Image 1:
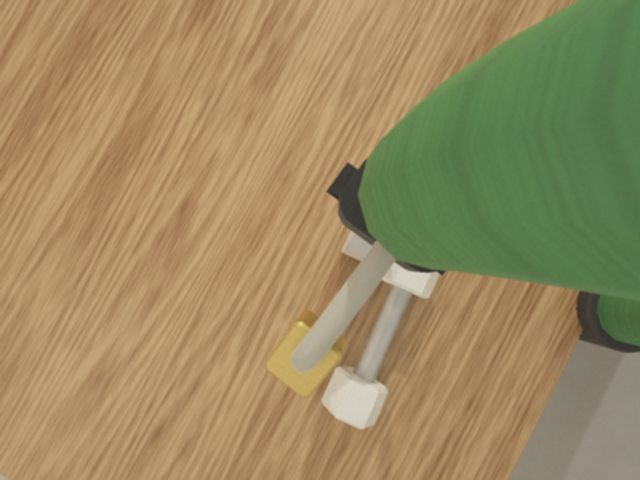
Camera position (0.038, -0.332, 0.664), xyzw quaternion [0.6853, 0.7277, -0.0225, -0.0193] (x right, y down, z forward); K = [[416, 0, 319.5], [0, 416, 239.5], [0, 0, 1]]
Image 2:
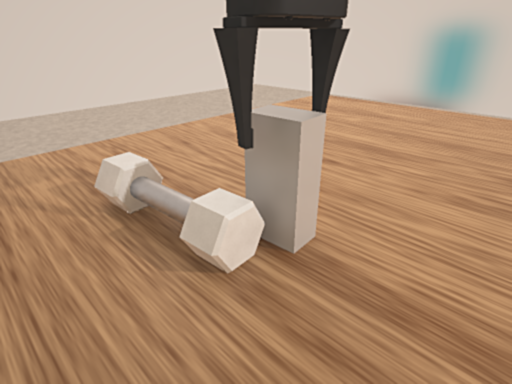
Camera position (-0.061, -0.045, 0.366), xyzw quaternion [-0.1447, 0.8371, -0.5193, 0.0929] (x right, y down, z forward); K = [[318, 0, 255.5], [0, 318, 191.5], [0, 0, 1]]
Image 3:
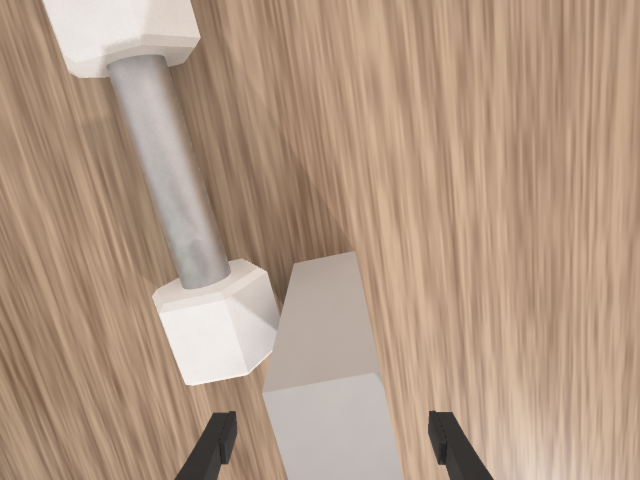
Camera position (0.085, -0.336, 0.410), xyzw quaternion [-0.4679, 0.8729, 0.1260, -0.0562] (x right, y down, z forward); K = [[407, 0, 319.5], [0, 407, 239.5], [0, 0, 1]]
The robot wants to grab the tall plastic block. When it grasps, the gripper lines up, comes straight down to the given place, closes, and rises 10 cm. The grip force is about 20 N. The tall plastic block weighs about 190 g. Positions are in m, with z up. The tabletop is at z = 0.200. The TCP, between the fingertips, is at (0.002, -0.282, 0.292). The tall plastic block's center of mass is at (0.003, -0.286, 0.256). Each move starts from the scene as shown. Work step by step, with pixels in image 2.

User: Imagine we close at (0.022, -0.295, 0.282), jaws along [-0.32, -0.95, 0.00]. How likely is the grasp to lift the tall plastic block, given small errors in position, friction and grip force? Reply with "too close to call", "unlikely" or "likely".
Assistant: Open fingertips: (238, 153) and (285, 134)
Their height above the table: 0.082 m
Way in: clear.
The fingers overlap it by 0.029 m from their tips.
Width at the pads: 0.034 m
Once gripped, the pads press on it head-on.
Weight: about 190 g
Center of mass: (282, 178), 0.021 m horizontally from the middle of where it's gripped
The pads can hold that.
Answer: likely

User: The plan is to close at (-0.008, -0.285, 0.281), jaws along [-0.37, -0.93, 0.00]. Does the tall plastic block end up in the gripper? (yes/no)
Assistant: Open fingertips: (269, 163) and (317, 142)
Their height above the table: 0.081 m
Way in: clear.
The fingers overlap it by 0.031 m from their tips.
Width at the pads: 0.034 m
Once gripped, the pads press on it head-on.
Weight: about 190 g
Center of mass: (282, 178), 0.011 m horizontally from the middle of where it's gripped
The pads can hold that.
Answer: yes
